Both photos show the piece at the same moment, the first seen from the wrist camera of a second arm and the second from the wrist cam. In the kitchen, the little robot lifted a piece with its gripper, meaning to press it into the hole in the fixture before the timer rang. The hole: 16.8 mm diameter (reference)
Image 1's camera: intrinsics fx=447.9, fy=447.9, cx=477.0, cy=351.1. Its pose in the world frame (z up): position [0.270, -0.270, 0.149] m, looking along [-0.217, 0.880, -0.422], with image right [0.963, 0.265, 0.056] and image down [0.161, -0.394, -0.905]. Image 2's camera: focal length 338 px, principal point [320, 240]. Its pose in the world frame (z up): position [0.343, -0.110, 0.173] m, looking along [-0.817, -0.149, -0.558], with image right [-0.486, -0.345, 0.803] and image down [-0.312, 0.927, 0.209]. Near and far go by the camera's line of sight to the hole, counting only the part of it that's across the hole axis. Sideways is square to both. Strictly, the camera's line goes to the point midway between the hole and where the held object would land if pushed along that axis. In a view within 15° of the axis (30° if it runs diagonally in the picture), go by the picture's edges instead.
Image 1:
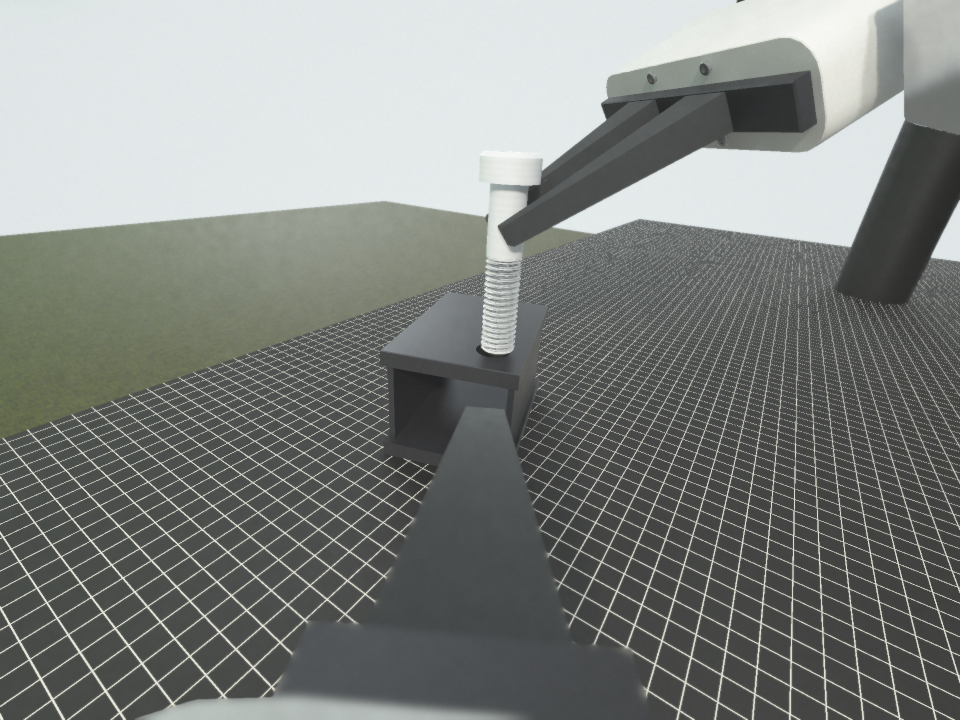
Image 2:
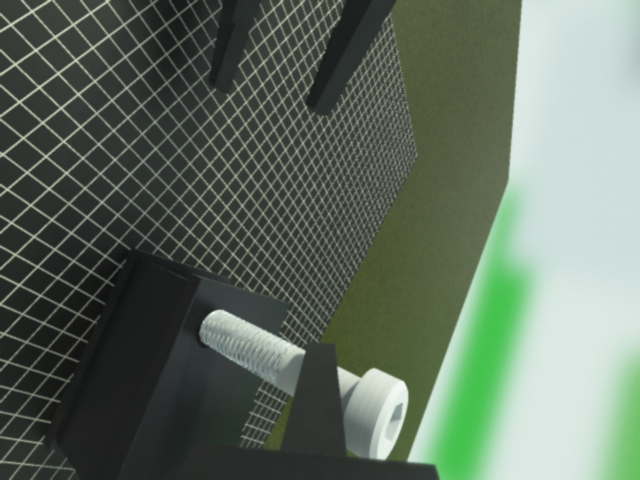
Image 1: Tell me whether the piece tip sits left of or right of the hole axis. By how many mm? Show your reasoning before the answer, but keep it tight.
Leading end at [497, 347], hole at [493, 350]
Gap along the axis ≈ 2.5 mm
Pushed straight in, it lands at [497, 352]
Its miss has a component of 4.1 px right
Scale that way ≈ 2.1 px/mm
Offset = 4.1 / 2.1 = 2.0 mm
Answer: right, 2.0 mm
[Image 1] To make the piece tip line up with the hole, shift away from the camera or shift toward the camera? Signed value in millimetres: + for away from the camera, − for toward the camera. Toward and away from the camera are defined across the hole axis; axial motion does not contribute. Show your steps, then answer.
Image 1: leading end at [497, 347], hole at [493, 350]
Image 2: leading end at [214, 326], hole at [212, 330]
Let g be the gap along the axis, d the offset away from image 1's camera, and s the offset to the right in image 1
s ≈ 1.9 mm
In image 1 it looks 1.2 mm out along the axis: 0.91 g + 0.42 d = 1.2
In image 2 it looks -1.5 mm across the axis (down is positive): 0.89 d + 0.45 s = -1.5
Solving: g = 2.5 mm, d = -2.6 mm
Answer: +2.6
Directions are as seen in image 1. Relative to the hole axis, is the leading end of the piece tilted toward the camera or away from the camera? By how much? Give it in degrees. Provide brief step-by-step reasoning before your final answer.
Leading end at [497, 347]
50 mm back along its center line: [505, 240]
If it were straight, that would be at [506, 240]
The difference has a component of 0.1 px toward the camera
At about 0.46 px/mm, that's 0.1 / 0.46 = 0.2 mm
Its tail end leans asin(0.2 / 50) = 0° that way
Answer: 0°
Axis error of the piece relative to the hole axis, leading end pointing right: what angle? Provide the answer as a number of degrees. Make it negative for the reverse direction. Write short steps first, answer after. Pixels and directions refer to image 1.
Leading end at [497, 347]
50 mm back along its center line: [505, 240]
If it were straight, that would be at [506, 240]
The difference has a component of 1.2 px left
At about 2.36 px/mm, that's 1.2 / 2.36 = 0.5 mm
Its tail end leans asin(0.5 / 50) = 1° that way, so its leading end points right
Answer: +1
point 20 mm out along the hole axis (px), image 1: [496, 310]
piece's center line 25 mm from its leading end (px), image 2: [254, 348]
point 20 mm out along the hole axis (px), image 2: [243, 347]
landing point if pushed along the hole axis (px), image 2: [210, 324]
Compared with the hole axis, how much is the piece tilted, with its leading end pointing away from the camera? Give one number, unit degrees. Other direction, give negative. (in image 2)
0
